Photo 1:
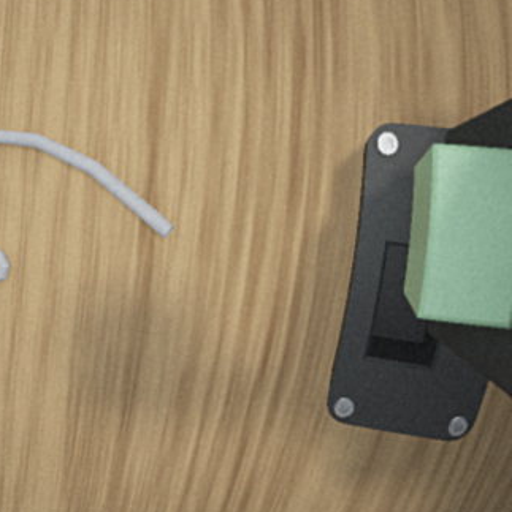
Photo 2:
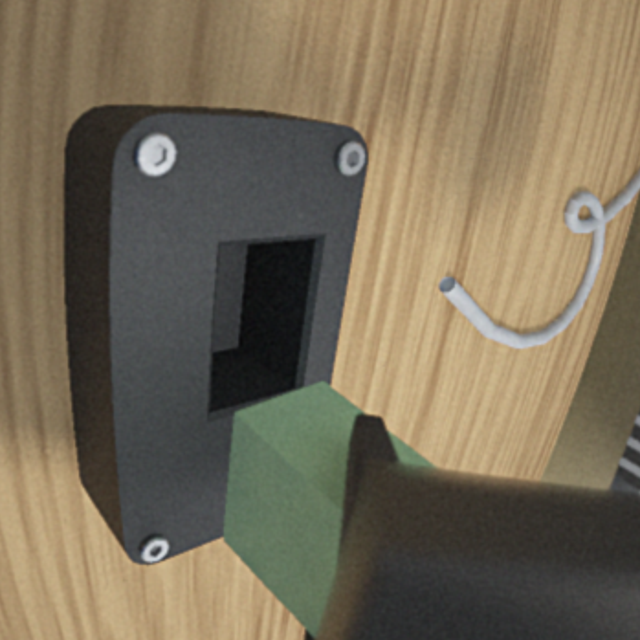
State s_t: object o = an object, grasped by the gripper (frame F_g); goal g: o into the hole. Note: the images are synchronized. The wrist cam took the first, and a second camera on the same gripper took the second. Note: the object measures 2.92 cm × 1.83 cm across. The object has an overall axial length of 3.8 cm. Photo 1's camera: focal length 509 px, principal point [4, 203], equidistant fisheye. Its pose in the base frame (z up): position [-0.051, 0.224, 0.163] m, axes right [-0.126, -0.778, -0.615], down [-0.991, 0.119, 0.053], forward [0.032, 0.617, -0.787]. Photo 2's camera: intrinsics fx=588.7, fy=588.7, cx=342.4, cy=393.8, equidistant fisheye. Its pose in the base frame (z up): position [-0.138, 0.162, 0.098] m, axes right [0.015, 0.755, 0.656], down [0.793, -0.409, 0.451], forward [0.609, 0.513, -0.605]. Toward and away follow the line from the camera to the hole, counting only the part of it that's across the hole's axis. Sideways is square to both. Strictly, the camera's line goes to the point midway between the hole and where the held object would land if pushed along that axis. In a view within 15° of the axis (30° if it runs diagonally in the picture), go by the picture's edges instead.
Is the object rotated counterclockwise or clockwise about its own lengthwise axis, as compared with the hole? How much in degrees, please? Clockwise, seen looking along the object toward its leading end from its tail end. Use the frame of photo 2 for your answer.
counterclockwise, 2 degrees

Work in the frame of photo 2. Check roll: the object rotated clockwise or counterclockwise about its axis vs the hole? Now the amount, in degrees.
counterclockwise, 2 degrees

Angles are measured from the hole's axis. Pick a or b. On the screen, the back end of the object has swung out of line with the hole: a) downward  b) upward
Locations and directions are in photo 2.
a

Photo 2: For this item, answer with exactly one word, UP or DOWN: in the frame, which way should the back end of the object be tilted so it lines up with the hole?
UP

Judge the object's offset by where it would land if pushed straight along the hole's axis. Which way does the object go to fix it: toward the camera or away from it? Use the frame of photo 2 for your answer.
Toward the camera, 11.4 mm.

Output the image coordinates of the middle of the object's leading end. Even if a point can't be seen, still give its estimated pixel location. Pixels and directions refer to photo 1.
[445, 232]

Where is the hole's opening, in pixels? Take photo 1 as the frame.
[412, 308]

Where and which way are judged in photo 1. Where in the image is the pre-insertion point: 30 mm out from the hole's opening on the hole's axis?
[428, 343]

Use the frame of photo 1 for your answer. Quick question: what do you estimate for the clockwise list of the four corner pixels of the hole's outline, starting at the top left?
[388, 245], [456, 254], [431, 368], [367, 357]

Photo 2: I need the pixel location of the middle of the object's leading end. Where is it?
[268, 461]

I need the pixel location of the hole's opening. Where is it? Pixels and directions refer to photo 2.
[265, 328]

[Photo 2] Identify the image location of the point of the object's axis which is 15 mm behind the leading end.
[324, 514]

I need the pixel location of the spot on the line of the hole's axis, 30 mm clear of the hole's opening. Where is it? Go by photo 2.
[388, 410]

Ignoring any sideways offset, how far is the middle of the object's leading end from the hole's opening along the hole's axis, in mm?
9.4 mm

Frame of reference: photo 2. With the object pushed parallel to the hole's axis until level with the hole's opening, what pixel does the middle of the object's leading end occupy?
[238, 434]

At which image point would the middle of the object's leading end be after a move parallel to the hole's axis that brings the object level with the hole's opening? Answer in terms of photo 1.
[438, 228]
